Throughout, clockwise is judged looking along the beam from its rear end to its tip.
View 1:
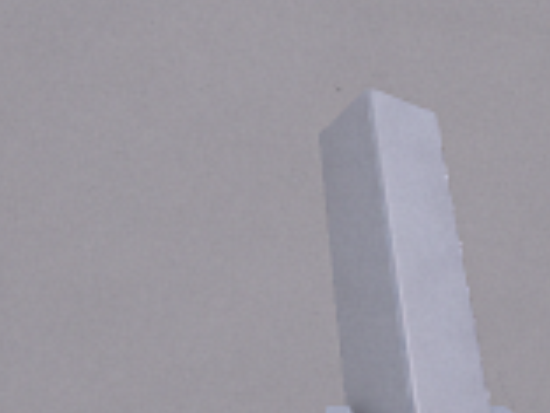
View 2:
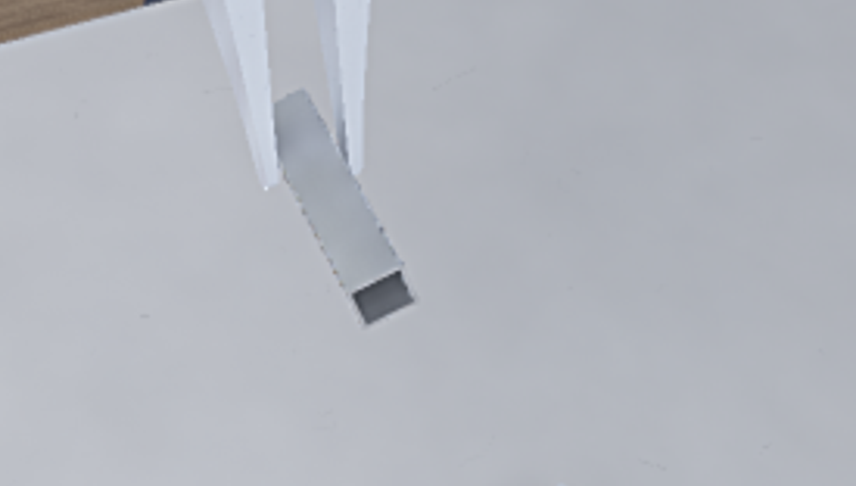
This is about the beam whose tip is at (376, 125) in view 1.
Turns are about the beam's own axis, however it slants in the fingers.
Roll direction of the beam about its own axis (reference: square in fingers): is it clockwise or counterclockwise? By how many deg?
clockwise, 28.4 degrees
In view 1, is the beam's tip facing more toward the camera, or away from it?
away
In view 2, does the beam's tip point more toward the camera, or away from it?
toward
